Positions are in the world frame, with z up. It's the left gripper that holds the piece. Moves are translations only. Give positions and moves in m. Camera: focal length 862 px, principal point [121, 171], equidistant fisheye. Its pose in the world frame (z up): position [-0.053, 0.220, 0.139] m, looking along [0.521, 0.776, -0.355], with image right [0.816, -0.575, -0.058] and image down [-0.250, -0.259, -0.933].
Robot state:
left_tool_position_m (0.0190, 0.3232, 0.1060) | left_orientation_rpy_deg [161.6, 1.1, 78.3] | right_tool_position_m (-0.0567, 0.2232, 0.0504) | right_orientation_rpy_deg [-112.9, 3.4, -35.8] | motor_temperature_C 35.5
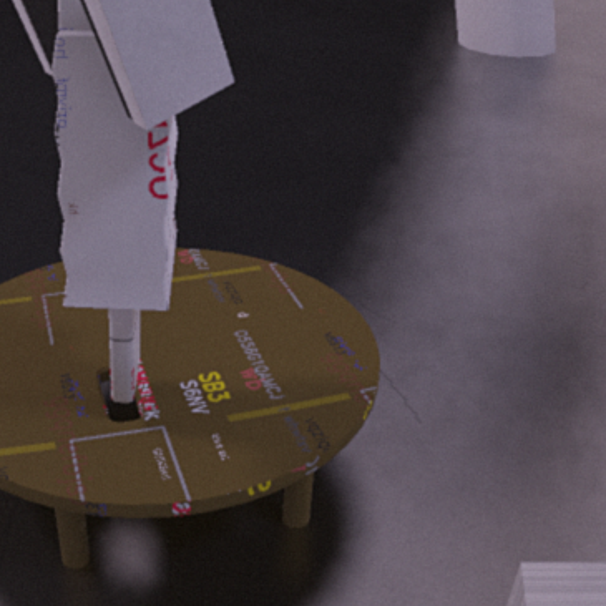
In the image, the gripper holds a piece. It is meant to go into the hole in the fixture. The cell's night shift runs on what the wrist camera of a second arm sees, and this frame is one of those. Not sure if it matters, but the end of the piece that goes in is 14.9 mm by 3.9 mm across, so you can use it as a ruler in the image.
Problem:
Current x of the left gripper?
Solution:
0.0190 m
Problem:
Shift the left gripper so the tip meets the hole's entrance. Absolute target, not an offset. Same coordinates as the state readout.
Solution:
(0.0193, 0.3263, 0.1011)
